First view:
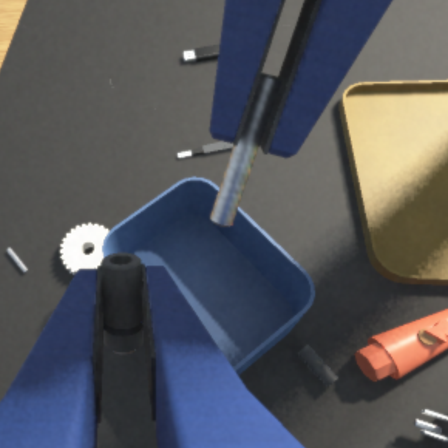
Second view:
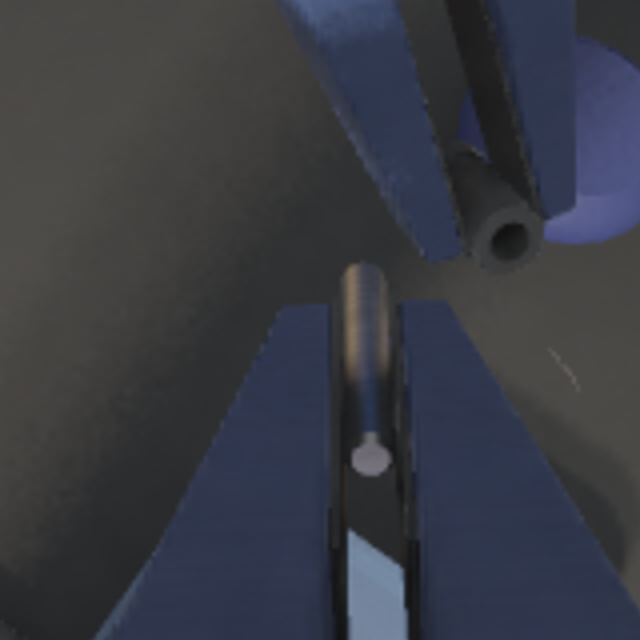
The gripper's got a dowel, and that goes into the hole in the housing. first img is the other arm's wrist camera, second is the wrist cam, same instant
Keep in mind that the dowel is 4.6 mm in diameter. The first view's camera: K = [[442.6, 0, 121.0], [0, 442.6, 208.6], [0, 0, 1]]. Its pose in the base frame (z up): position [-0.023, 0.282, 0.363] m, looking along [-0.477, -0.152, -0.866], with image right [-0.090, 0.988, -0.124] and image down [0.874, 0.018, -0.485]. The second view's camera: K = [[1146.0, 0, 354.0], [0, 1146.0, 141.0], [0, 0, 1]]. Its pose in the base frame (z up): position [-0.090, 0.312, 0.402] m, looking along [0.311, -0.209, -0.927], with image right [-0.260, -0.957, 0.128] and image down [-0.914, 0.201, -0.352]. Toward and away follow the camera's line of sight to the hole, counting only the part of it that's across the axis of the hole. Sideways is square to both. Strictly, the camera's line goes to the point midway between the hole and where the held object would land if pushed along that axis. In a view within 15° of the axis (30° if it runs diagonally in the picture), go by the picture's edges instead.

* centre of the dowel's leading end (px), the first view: (220, 223)
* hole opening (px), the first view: (121, 259)
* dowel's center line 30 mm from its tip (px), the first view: (269, 75)
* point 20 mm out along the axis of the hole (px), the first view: (118, 177)
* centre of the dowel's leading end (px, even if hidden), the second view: (363, 278)
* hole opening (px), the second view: (510, 242)
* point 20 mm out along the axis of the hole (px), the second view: (582, 326)
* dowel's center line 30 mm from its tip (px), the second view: (370, 458)
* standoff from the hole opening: 12.0 mm
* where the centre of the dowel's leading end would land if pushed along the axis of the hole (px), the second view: (334, 228)
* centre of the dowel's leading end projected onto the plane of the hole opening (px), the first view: (218, 277)

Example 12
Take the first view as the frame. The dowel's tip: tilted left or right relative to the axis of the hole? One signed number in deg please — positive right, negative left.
-15

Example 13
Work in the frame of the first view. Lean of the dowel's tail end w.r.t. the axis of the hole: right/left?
right

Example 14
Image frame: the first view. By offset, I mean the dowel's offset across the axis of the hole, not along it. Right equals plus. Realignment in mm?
-21.8 mm

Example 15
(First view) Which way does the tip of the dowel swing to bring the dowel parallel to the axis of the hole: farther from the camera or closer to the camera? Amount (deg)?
closer, 2 degrees

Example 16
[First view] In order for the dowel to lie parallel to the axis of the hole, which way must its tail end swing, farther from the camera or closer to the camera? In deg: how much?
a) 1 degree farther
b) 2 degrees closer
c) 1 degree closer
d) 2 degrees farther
d

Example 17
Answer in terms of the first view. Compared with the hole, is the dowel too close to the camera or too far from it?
Too close

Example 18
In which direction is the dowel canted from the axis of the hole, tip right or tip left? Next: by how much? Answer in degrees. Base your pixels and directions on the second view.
right, 13 degrees

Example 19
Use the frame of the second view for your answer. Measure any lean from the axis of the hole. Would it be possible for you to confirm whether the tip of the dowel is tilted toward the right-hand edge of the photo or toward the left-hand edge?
It is tilted toward the right-hand edge.
